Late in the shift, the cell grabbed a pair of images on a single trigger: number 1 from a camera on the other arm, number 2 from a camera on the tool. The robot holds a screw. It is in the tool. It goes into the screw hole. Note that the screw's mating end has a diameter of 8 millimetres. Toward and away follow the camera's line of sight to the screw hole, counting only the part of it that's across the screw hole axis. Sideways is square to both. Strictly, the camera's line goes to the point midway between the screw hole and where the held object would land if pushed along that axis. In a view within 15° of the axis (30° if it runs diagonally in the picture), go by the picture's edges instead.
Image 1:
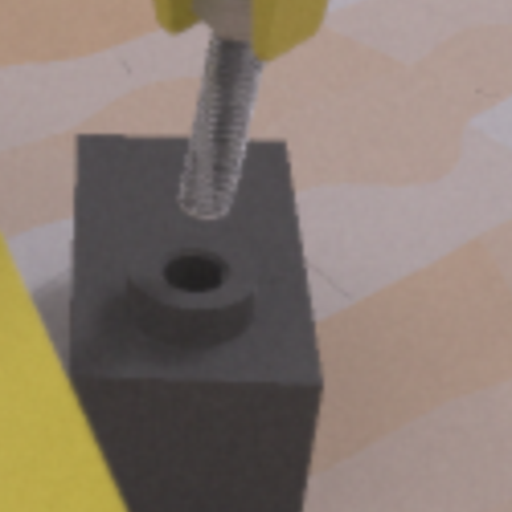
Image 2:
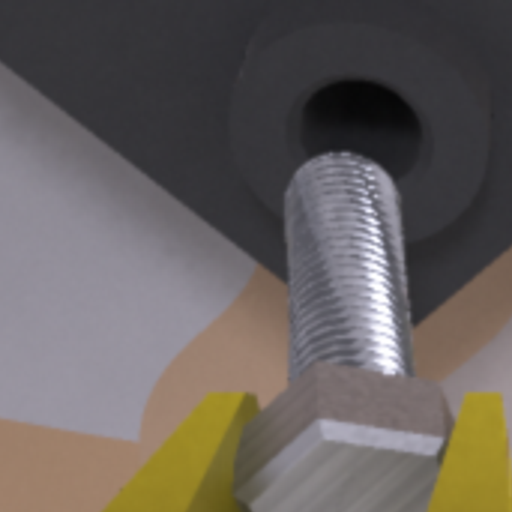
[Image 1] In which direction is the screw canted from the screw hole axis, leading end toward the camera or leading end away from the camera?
Away
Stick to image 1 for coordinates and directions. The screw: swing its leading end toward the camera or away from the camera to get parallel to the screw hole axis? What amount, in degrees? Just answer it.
Toward, 4 degrees
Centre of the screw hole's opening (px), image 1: (193, 269)
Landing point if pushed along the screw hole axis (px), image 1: (198, 266)
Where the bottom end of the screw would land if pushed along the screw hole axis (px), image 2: (356, 126)
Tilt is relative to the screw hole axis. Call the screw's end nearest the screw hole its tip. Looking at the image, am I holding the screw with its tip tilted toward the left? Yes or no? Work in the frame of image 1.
Yes
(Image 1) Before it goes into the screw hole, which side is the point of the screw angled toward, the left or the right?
It's angled toward the left.
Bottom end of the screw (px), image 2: (342, 198)
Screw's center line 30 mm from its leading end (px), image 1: (242, 28)
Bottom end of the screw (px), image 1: (204, 203)
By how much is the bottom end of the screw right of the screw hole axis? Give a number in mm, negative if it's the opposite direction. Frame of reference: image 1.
0.6
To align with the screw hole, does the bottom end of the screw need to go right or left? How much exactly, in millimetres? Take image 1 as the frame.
Left, 0.6 mm
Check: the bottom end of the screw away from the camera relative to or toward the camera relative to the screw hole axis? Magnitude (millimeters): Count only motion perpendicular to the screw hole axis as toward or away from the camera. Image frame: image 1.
Away, 1.0 mm
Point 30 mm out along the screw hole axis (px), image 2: (320, 349)
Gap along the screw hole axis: 11.5 mm
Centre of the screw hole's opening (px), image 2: (360, 139)
